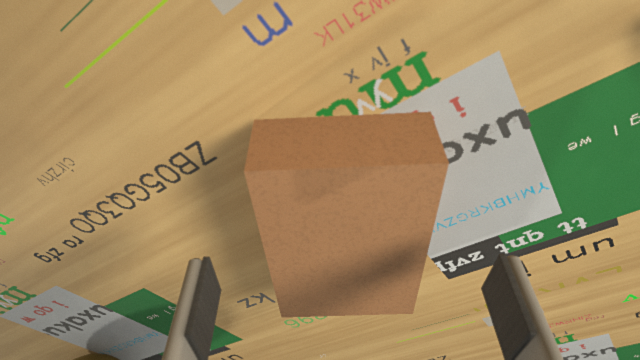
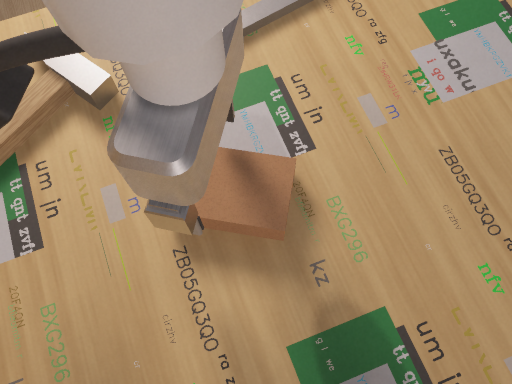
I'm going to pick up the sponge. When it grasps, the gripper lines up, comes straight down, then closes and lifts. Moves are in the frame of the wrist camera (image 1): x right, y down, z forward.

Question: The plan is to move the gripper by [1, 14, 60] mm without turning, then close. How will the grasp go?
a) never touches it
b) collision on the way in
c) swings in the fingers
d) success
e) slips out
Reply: d

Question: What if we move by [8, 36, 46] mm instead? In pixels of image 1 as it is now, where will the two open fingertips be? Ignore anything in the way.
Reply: [261, 332] and [461, 330]

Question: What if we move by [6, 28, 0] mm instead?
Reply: [234, 359] and [506, 357]
